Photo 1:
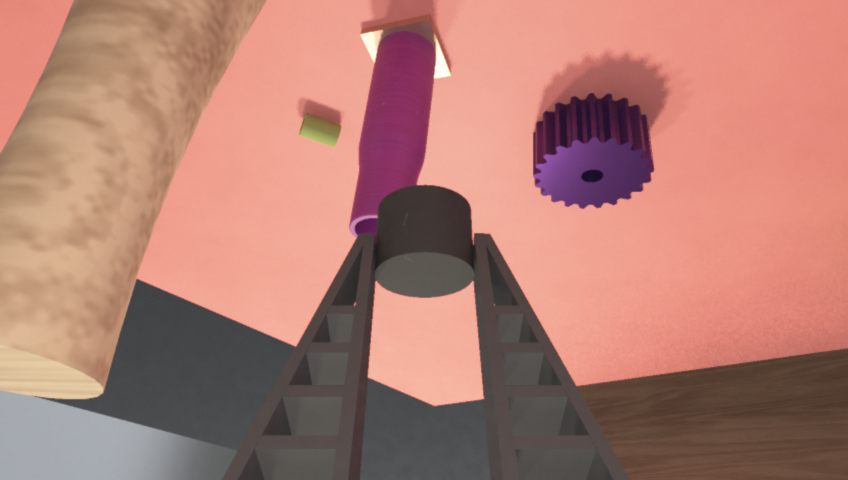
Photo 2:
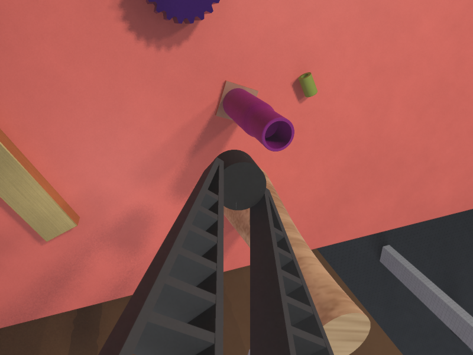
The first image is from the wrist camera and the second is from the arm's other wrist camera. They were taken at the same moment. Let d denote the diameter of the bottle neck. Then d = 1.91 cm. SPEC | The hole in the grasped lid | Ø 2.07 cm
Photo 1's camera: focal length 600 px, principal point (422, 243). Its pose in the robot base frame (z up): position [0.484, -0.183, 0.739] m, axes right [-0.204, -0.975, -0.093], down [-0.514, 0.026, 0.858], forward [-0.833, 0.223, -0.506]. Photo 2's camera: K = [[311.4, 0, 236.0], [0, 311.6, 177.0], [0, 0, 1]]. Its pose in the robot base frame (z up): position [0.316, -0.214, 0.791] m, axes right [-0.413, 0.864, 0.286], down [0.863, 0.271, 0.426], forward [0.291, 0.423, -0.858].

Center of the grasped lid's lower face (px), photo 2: (232, 172)
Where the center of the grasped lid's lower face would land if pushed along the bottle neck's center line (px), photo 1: (427, 180)
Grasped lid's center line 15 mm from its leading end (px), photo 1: (424, 263)
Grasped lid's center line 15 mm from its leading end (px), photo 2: (239, 183)
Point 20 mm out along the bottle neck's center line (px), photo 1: (370, 290)
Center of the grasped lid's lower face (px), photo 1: (424, 211)
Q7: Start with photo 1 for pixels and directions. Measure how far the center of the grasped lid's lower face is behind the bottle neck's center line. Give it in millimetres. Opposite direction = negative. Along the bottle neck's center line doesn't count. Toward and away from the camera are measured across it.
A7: -29.5
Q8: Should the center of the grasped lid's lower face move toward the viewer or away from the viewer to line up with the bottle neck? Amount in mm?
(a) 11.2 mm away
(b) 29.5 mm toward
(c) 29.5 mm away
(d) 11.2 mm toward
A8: c
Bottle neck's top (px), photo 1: (379, 231)
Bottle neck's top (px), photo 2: (278, 135)
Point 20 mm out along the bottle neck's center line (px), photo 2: (295, 147)
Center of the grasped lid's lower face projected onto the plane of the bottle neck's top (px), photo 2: (227, 164)
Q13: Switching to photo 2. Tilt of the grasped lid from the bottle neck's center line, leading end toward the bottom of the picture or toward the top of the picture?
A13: Down
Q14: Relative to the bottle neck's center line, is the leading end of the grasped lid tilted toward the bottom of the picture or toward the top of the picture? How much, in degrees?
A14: Down, 3 degrees
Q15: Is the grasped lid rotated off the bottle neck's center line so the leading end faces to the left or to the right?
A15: Right
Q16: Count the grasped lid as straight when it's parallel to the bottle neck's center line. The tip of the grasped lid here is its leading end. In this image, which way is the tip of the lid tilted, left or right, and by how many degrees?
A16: Right, 4 degrees
